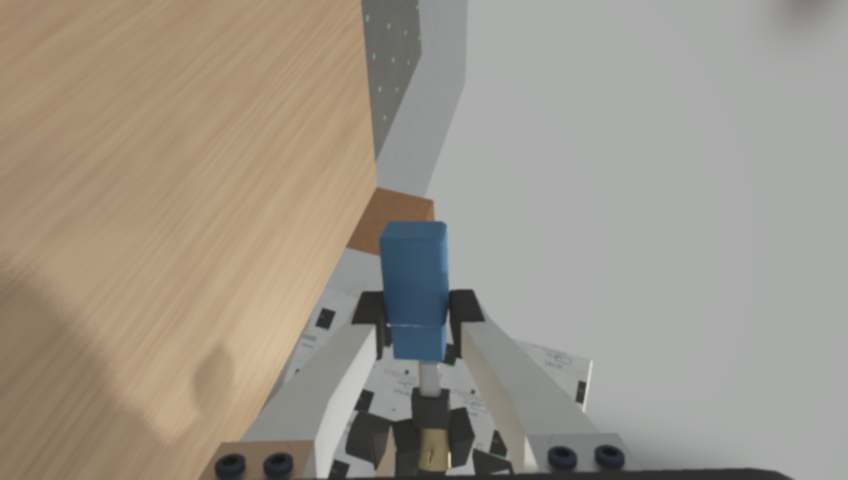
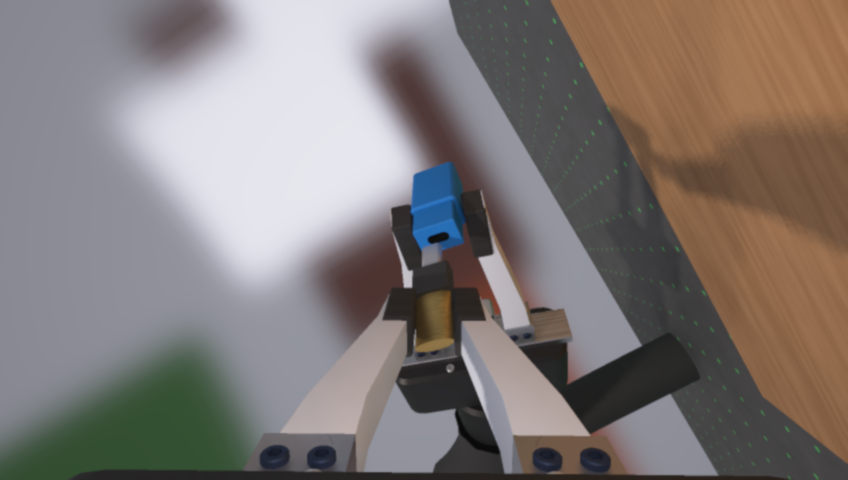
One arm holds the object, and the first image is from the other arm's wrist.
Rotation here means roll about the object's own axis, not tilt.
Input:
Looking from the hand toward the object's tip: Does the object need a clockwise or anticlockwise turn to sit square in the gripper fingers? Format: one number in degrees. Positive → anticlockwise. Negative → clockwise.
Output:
-21
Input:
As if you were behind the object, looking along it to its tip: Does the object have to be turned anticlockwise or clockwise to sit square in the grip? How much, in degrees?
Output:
Clockwise, 21 deg
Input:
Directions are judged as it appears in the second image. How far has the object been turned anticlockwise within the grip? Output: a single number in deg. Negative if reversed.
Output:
21
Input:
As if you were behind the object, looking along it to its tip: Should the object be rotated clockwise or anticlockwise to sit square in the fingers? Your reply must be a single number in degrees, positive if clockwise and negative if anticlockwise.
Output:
21
